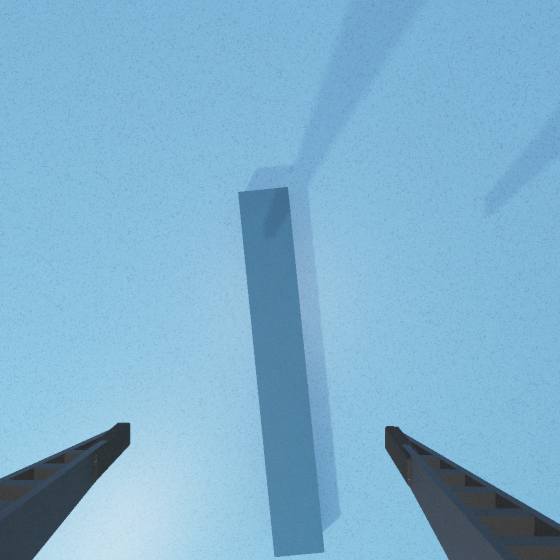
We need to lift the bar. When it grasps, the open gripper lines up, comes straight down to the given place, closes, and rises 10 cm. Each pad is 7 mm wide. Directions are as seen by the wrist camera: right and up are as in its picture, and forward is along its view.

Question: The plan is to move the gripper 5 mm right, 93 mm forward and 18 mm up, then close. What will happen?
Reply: It's held firmly, and lifts cleanly.
